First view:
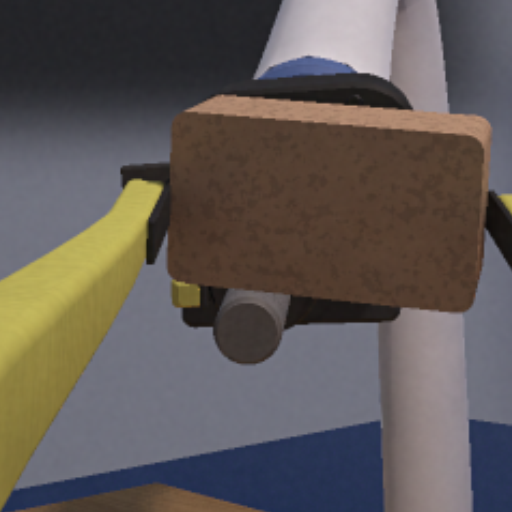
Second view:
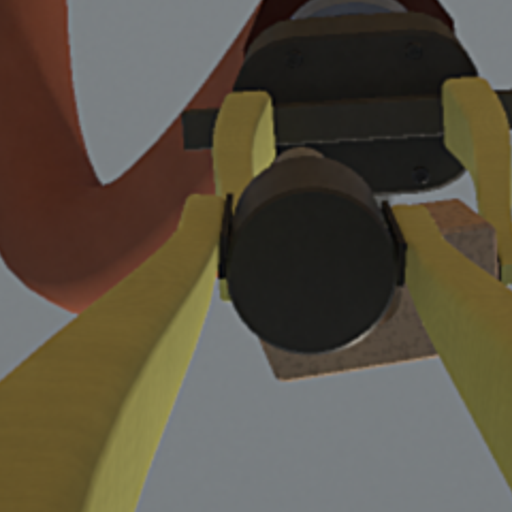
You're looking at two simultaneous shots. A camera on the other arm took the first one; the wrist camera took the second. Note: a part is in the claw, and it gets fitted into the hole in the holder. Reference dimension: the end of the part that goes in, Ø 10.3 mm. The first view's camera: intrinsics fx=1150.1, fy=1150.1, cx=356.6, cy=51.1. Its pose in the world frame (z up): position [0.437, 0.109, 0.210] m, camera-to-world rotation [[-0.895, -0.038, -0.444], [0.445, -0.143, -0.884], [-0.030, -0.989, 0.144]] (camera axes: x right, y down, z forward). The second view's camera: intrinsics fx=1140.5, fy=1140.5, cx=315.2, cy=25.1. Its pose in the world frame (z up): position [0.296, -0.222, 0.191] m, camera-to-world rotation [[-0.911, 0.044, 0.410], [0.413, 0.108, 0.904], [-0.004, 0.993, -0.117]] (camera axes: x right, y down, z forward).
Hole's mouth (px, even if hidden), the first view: (323, 193)
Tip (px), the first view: (247, 332)
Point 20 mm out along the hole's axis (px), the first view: (349, 165)
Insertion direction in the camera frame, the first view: [-0.18, 0.10, -0.98]
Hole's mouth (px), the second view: (370, 296)
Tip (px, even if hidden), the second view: (300, 178)
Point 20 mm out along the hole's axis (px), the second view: (405, 343)
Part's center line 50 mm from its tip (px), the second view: (312, 270)
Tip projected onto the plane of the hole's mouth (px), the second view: (296, 173)
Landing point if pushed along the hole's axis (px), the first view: (241, 339)
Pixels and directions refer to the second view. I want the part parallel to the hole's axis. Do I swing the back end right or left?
Right
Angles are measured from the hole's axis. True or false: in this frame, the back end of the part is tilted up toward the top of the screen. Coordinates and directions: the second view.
True
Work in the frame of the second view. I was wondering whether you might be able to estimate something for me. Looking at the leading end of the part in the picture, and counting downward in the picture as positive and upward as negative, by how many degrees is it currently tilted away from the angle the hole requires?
+3°
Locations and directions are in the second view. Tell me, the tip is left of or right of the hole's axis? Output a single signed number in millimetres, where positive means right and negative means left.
-13
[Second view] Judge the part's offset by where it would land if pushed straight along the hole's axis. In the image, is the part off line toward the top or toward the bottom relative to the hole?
Toward the top
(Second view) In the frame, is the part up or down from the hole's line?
It's up from the line in the frame.
